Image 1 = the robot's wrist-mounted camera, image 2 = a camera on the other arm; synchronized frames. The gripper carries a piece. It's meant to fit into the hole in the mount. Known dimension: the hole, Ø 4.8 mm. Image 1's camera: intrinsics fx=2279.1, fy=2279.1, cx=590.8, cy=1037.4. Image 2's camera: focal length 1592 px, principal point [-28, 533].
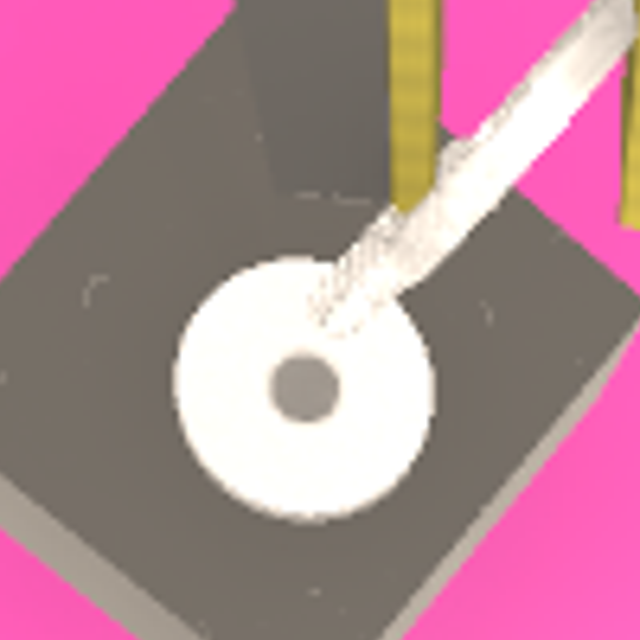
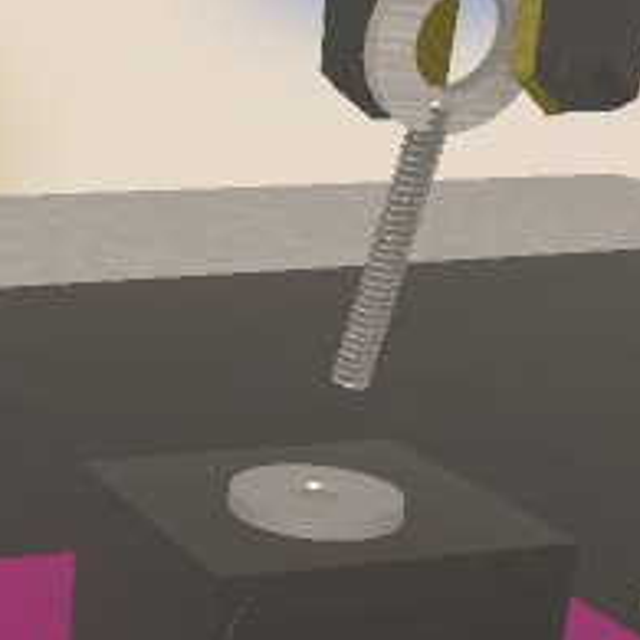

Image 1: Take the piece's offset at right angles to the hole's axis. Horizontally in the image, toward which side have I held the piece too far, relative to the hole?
The right.
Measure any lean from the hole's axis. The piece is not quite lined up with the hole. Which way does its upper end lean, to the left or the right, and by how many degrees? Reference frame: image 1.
To the right, 11.9°
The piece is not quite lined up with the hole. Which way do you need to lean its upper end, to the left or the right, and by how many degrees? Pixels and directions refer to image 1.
To the left, 11.9°
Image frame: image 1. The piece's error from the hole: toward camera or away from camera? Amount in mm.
Away from camera, 2 mm.
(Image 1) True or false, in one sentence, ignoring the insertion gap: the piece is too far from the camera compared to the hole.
True, it is too far from the camera.
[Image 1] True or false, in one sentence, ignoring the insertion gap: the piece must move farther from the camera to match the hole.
False, it must not move farther from the camera.
